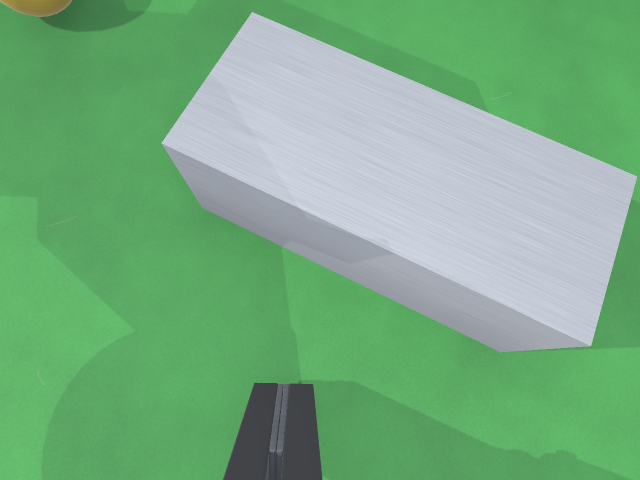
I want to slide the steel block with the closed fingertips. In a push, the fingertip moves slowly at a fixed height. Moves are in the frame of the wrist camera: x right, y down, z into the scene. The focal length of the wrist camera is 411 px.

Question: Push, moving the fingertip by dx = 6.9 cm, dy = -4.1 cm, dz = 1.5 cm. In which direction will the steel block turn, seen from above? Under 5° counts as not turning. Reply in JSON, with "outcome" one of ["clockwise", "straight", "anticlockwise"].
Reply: {"outcome": "anticlockwise"}
